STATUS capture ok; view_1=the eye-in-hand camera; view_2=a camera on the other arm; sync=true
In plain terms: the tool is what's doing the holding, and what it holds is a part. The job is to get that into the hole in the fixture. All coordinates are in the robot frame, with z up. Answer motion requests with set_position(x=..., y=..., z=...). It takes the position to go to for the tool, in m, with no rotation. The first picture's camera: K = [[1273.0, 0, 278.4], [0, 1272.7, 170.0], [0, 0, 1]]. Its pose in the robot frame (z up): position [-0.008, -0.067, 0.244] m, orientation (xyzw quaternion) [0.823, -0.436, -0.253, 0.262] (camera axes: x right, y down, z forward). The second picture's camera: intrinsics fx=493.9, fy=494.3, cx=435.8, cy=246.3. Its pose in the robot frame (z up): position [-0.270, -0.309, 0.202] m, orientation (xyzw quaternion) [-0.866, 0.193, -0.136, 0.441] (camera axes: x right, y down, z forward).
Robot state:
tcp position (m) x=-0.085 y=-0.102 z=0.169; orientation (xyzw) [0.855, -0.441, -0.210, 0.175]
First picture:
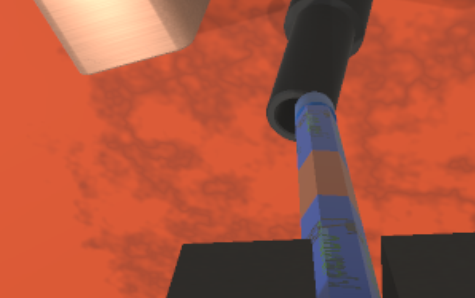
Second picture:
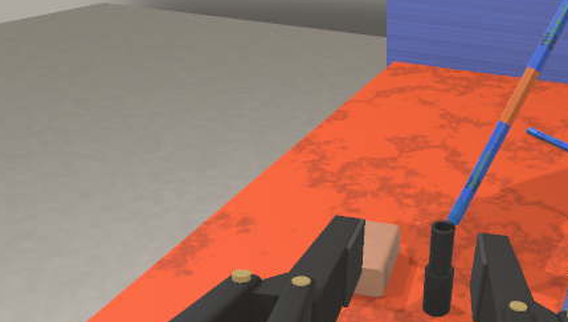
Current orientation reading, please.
[0.855, -0.441, -0.210, 0.175]

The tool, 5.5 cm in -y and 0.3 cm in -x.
set_position(x=-0.088, y=-0.157, z=0.169)
